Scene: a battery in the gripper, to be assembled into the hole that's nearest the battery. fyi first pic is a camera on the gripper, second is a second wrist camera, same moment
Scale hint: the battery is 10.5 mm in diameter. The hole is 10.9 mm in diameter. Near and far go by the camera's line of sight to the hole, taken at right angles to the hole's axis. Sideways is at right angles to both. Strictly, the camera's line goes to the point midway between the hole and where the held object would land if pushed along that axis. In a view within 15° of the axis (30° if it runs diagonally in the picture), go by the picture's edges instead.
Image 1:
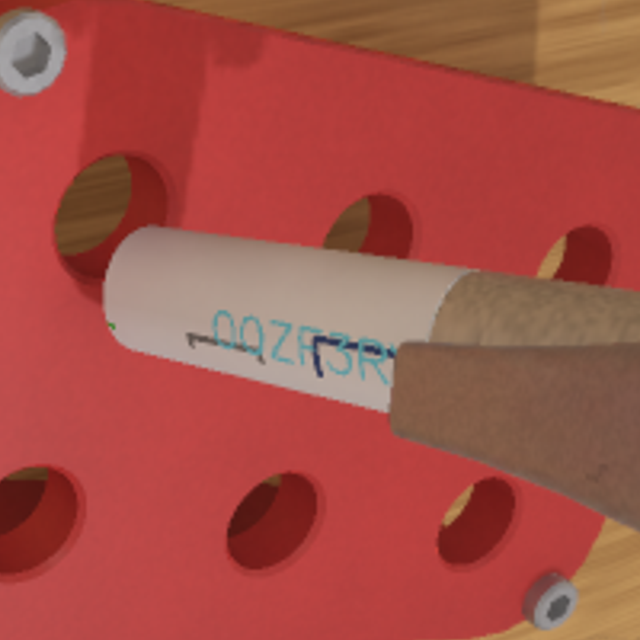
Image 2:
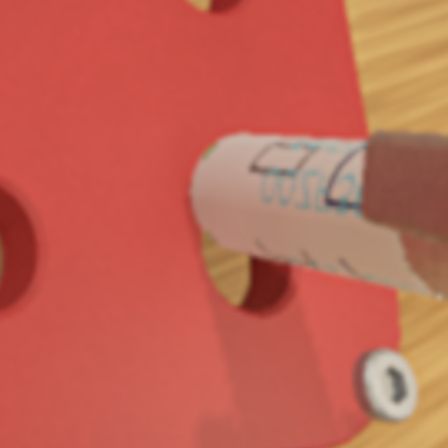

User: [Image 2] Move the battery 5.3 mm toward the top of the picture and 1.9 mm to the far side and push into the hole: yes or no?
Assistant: No. That move goes the wrong way. Swing the battery's tail end 12 degrees toward the top of the picture and 15 degrees to the far side, pivoting on its tip. Shift the battery 5.3 mm toward the bottom of the picture and 1.9 mm to the far side. Then push it straight in.
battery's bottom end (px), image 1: x=143, y=287
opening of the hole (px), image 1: x=116, y=219
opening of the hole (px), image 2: x=252, y=250
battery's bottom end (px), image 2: x=241, y=192
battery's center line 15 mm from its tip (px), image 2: x=345, y=207
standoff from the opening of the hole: 2.5 mm
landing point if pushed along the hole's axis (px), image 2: x=222, y=197
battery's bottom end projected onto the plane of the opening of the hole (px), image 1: x=127, y=276
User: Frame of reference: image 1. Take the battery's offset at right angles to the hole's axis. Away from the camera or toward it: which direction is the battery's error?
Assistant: Away from the camera.
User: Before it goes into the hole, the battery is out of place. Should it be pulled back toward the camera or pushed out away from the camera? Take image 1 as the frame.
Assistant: Pulled back
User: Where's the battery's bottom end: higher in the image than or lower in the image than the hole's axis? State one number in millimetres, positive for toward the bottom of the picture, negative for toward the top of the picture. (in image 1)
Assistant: 3.5
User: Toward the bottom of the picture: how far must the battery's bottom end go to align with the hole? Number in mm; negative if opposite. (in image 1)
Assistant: -3.5
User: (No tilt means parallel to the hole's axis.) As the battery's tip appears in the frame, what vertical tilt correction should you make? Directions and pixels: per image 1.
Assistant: Tip tilted up
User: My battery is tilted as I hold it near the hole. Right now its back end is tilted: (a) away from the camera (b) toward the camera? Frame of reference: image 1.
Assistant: a
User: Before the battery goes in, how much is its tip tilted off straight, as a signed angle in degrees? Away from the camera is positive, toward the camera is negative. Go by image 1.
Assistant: -6°
